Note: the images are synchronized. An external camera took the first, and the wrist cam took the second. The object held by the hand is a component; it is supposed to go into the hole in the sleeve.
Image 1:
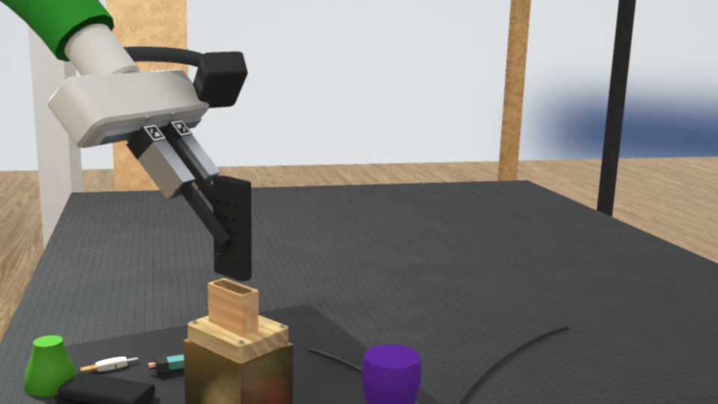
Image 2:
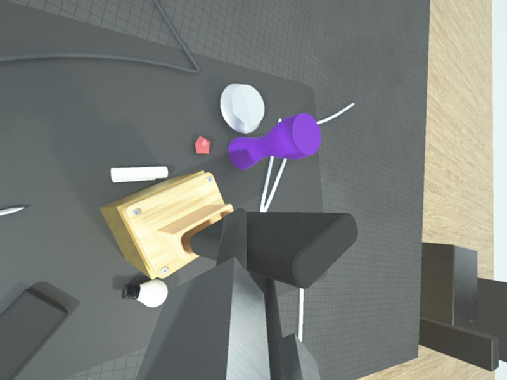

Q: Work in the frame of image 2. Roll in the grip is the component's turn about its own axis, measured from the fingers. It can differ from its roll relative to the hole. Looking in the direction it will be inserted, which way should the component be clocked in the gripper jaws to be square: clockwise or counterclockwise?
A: Counterclockwise
